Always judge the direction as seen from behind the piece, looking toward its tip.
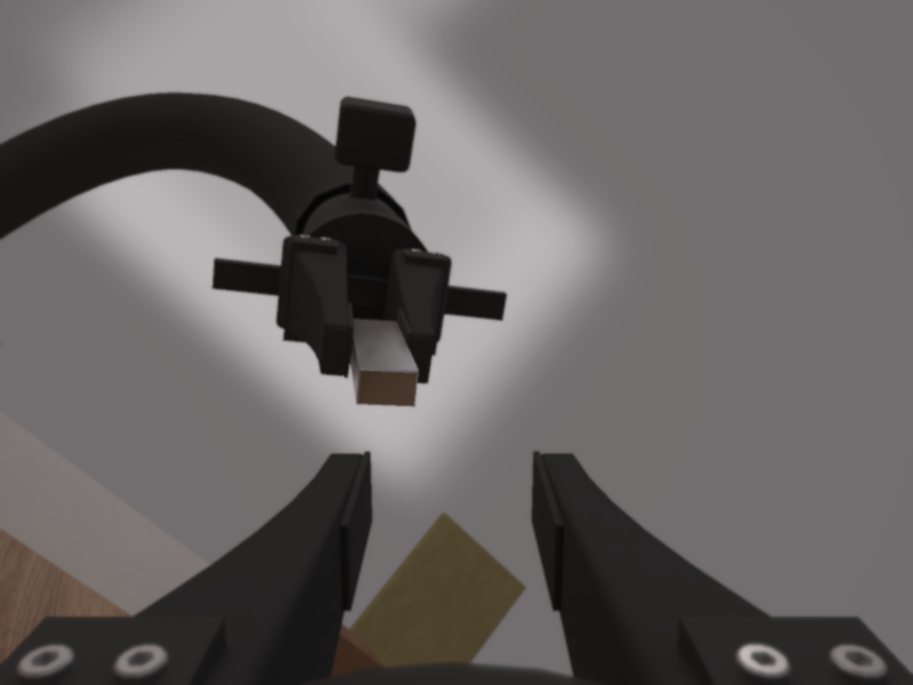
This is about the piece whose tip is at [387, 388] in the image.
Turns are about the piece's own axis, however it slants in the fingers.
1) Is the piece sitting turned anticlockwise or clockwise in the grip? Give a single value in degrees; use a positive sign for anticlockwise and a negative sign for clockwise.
-2
